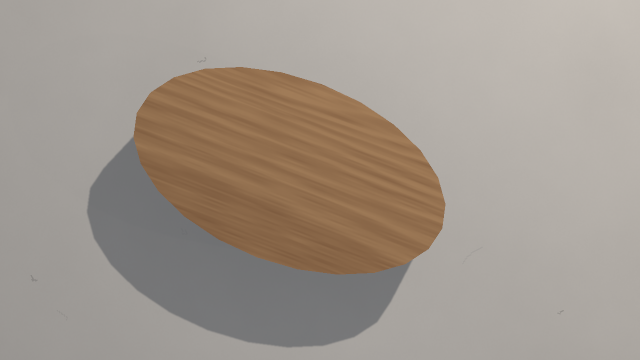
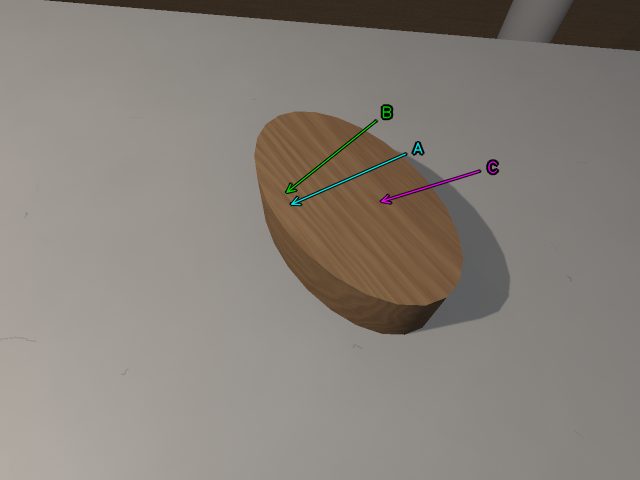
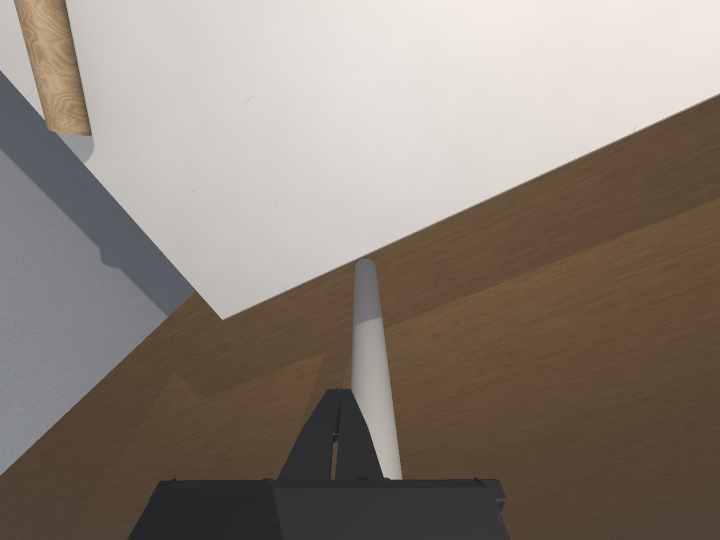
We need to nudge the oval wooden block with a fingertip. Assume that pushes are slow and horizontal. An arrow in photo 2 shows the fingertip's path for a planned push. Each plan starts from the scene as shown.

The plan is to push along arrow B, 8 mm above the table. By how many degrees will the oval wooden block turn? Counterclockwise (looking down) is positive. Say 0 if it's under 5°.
29

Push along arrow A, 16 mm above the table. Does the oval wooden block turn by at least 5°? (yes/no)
yes
